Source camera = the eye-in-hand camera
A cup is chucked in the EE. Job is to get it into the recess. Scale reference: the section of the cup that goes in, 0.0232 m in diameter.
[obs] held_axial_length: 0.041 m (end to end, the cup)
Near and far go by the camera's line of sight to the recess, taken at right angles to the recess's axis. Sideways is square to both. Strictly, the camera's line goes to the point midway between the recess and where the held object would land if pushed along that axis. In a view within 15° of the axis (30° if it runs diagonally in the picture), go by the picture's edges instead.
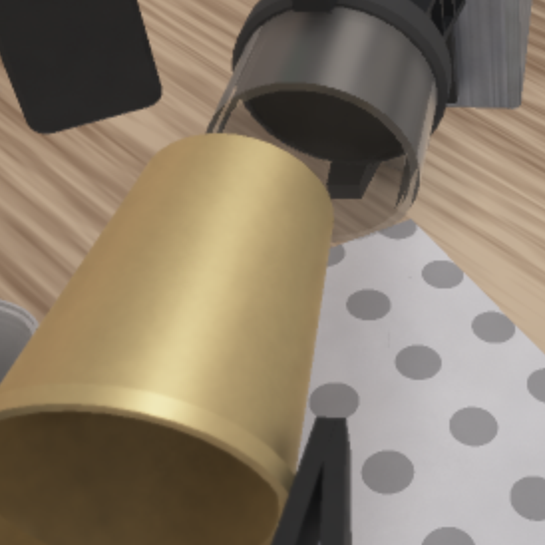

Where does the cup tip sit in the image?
(238, 206)

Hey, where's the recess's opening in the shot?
(312, 167)

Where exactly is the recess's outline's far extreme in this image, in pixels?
(288, 229)

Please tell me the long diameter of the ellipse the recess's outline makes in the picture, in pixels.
200

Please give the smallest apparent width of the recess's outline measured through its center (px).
140

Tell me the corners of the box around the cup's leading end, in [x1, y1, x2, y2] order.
[141, 133, 333, 272]

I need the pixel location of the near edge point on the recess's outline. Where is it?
(339, 98)

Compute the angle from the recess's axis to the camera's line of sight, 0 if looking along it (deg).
44.5

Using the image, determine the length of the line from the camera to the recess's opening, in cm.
14.0 cm

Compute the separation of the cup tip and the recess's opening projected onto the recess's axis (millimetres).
11.1

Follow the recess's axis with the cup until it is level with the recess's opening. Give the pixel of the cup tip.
(262, 147)

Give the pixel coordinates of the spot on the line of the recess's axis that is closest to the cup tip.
(292, 227)

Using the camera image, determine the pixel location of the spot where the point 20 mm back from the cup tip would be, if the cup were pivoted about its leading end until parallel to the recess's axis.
(186, 337)

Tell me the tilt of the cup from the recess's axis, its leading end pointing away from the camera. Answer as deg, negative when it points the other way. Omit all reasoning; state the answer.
1.5

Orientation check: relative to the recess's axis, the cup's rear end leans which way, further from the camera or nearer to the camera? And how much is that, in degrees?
1.5° nearer

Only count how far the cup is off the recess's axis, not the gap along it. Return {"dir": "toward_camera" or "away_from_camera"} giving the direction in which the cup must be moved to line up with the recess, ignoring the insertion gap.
{"dir": "away_from_camera"}

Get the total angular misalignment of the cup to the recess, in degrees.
1.6
